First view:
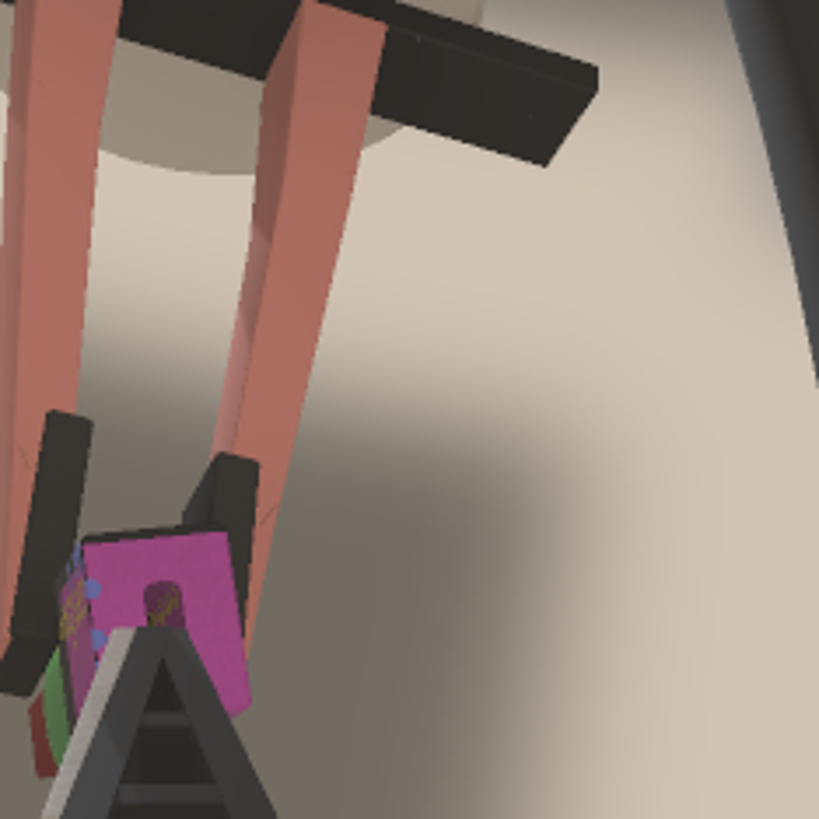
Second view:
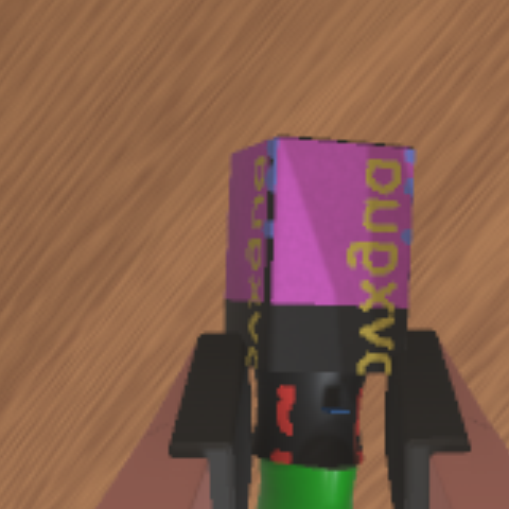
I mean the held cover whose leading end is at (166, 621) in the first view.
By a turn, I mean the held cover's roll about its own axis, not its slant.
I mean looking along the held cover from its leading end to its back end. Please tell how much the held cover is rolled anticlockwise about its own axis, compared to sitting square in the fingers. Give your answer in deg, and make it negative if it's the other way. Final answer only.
18
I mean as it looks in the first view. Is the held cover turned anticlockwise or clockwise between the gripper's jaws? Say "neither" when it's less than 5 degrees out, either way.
anticlockwise
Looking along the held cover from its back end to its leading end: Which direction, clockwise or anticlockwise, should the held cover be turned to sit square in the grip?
anticlockwise
